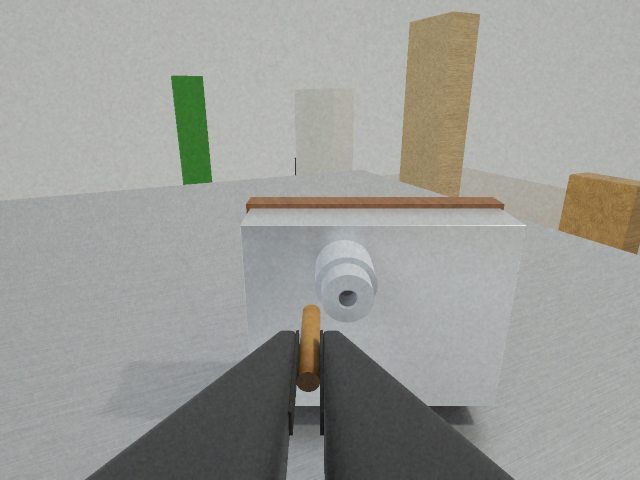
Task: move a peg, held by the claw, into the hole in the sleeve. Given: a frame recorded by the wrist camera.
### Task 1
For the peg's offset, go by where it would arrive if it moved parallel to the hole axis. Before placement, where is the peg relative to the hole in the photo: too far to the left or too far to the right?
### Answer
It's too far to the left.

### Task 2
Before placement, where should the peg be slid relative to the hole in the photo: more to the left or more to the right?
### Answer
It should be slid more to the right.

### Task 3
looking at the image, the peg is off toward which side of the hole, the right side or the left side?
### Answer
the left side

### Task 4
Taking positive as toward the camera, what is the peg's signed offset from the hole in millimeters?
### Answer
+1.5 mm

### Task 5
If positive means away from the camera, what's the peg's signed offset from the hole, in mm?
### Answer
-1.5 mm

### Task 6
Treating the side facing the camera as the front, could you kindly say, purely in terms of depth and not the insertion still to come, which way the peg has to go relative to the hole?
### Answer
Toward the back
